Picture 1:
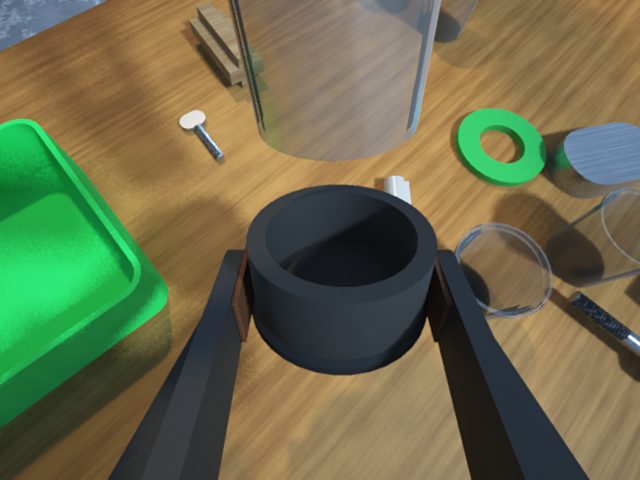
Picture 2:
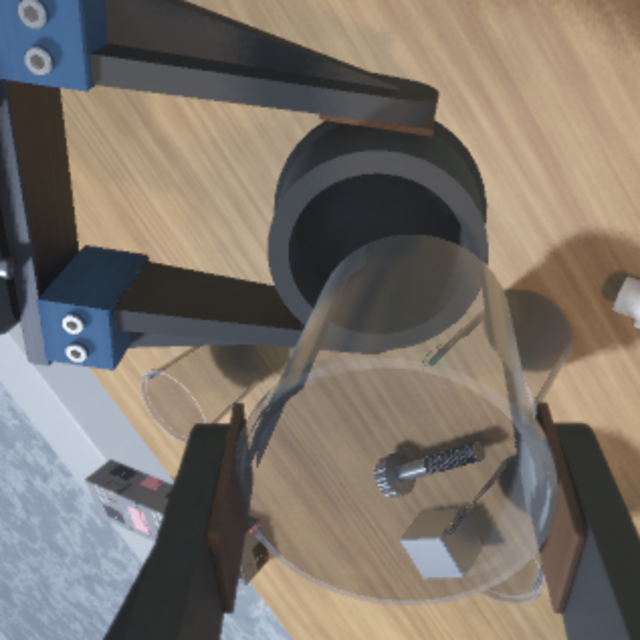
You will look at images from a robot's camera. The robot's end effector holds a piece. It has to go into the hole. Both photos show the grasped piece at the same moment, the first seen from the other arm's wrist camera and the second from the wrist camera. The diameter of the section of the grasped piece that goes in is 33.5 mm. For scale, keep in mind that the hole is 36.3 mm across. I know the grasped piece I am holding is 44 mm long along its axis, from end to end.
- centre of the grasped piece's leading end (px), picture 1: [337, 119]
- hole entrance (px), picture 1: [341, 231]
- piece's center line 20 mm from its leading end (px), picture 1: [334, 10]
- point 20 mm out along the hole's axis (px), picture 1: [344, 154]
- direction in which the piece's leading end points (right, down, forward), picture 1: [0.05, 0.73, 0.68]
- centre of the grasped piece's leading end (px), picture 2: [412, 324]
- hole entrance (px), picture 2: [377, 259]
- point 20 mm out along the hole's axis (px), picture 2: [374, 311]
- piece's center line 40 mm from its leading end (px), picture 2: [394, 475]
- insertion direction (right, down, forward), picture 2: [0.05, -0.59, 0.81]
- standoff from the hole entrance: 2.48 cm
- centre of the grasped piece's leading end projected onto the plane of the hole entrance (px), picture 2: [411, 257]
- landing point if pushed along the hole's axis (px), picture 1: [334, 215]
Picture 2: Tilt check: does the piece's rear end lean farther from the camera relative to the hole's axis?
no
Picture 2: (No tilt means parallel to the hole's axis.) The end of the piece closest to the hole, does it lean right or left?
It leans right.
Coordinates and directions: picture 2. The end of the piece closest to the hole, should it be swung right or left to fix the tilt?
It should be swung left.
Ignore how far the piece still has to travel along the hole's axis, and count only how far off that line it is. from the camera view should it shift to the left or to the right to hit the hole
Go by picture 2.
to the left
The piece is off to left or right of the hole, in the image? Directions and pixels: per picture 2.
Right
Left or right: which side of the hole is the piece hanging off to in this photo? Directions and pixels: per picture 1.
left
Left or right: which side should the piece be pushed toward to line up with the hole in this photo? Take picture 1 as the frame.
right
